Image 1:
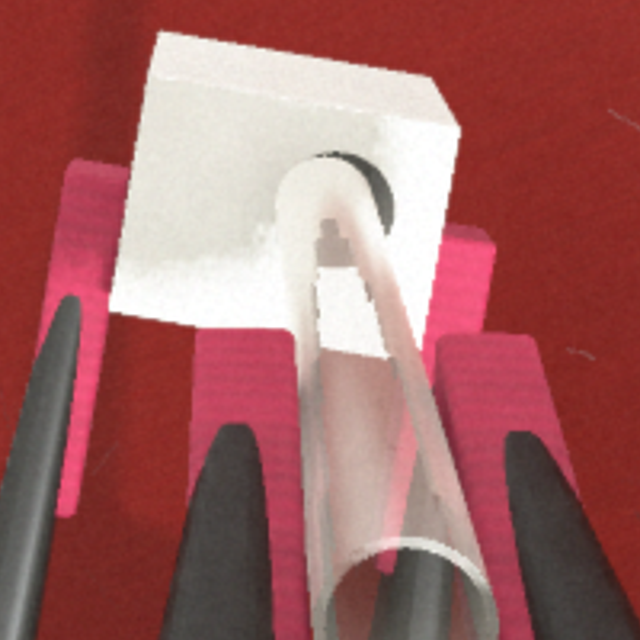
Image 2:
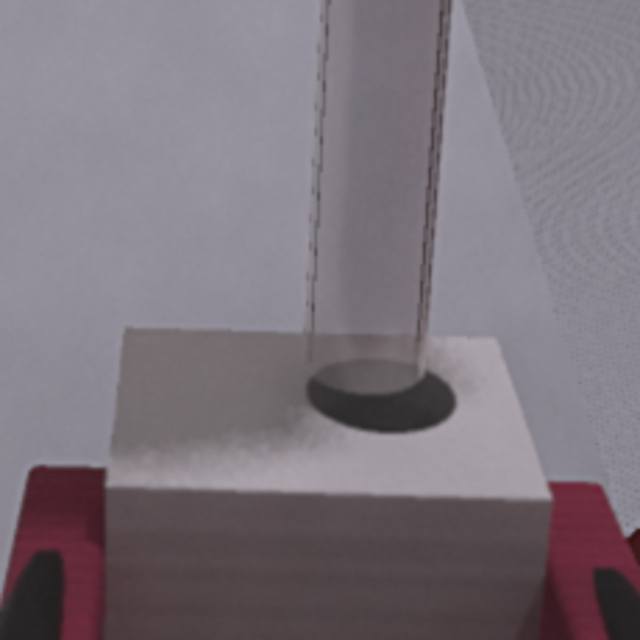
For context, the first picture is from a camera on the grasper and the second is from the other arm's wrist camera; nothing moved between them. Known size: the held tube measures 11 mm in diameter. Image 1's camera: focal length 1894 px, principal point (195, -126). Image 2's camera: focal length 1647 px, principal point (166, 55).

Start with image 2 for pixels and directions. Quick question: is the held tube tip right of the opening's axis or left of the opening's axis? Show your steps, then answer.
Tip at (363, 363), opening at (381, 394)
Gap along the axis ≈ 2.5 mm
Pushed straight in, it lands at (361, 388)
Its miss has a component of 19.7 px left
Scale that way ≈ 11.2 px/mm
Offset = 19.7 / 11.2 = 1.8 mm
Answer: Left

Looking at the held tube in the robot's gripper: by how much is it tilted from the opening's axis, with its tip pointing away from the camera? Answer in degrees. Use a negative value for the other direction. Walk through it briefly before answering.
If it were straight, the held tube would be seen about 62° from end-on
It's seen about 62° from end-on
Its tail end leans 62 - 62 = 0°
Answer: 0

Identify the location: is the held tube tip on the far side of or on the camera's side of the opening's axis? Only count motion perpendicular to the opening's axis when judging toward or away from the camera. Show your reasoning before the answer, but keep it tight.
Image 2: tip at (363, 363), opening at (381, 394)
Image 1: tip at (324, 205), opening at (336, 210)
Let g be the gap along the axis, d the offset away from image 2's camera, and s the offset to the right in image 2
s ≈ -1.8 mm
In image 2 it looks 2.6 mm out along the axis: 0.87 g + 0.49 d = 2.6
In image 1 it looks -0.9 mm out along the axis: 0.25 g - 0.85 d + 0.47 s = -0.9
Solving: g = 2.5 mm, d = 0.8 mm
Answer: Far side
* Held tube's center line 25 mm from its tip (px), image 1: (336, 266)
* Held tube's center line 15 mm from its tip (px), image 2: (372, 209)
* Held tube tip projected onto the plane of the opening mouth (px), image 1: (323, 199)
